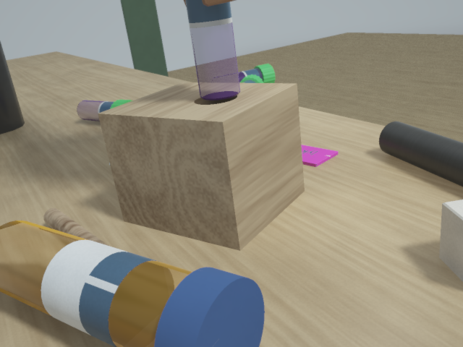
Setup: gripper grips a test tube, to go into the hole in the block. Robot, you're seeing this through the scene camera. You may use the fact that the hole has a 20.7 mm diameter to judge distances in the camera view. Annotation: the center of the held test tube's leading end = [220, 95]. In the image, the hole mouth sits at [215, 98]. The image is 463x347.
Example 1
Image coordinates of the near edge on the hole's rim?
[216, 104]
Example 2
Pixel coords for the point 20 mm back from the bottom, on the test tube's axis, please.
[214, 52]
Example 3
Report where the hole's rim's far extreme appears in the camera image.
[215, 94]
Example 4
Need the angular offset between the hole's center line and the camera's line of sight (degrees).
77 deg
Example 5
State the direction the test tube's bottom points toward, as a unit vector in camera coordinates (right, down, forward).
[0.12, 0.92, 0.38]
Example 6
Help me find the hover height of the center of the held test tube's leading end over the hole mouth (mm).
1 mm
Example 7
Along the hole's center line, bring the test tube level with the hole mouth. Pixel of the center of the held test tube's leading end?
[220, 97]
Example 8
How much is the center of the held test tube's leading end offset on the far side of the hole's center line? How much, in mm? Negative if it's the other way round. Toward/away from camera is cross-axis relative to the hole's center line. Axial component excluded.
1
